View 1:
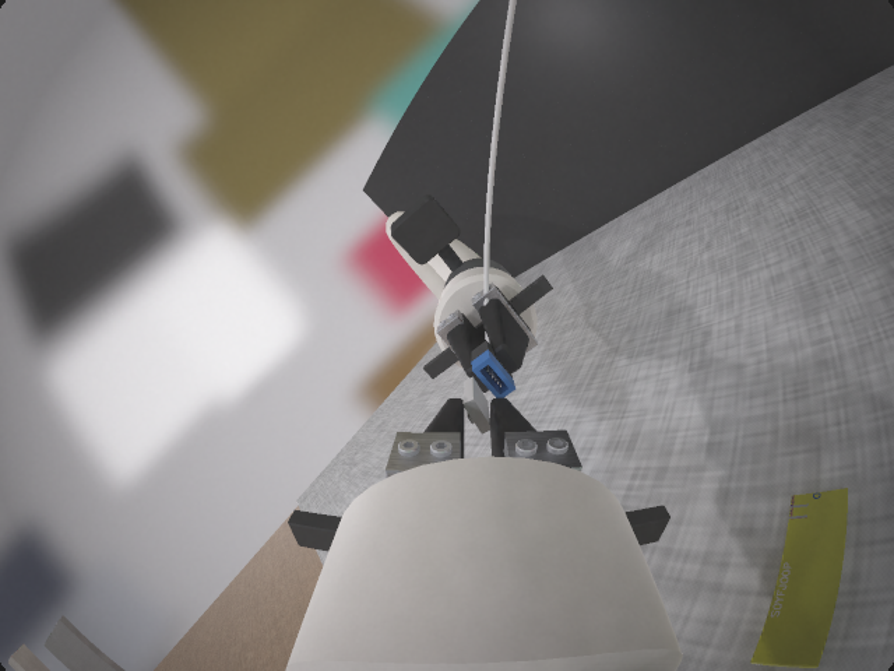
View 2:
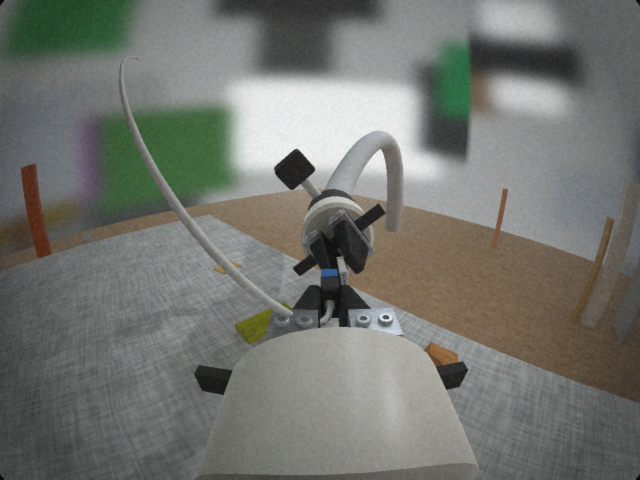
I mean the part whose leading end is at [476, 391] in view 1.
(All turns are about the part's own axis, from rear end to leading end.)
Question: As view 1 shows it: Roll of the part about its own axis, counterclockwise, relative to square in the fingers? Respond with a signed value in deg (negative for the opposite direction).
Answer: 28

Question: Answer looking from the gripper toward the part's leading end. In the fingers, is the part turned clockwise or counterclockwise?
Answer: Counterclockwise

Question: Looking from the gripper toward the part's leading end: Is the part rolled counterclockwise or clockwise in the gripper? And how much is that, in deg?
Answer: Counterclockwise, 28°
